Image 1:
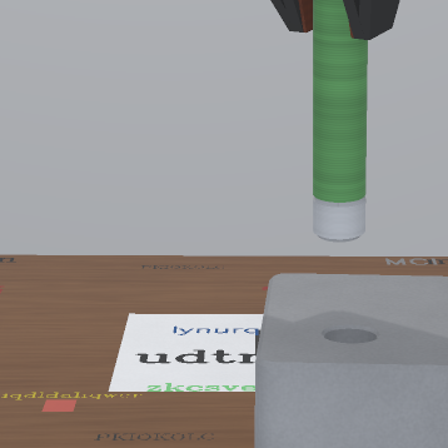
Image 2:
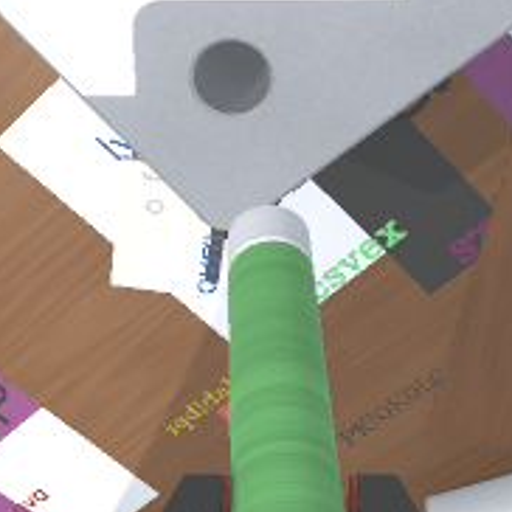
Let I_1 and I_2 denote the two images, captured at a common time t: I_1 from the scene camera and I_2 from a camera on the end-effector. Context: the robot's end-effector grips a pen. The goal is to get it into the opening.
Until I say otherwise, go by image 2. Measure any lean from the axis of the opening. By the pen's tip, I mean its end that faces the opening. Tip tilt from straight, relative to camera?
5.2° toward the camera.

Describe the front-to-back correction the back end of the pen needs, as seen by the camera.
Leaning toward the camera

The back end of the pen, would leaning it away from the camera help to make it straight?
No

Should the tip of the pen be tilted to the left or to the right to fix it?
The tip should be tilted to the right.

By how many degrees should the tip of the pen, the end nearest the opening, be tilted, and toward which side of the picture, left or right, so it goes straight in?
4.3° to the right

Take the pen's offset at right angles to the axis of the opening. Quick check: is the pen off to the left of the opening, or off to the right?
It's off to the right.

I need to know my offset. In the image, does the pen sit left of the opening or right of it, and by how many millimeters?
Right of it, 7.3 mm

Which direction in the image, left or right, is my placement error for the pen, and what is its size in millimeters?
Right, 7.3 mm

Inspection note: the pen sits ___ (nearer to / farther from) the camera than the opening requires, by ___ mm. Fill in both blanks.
Farther from, 11.3 mm
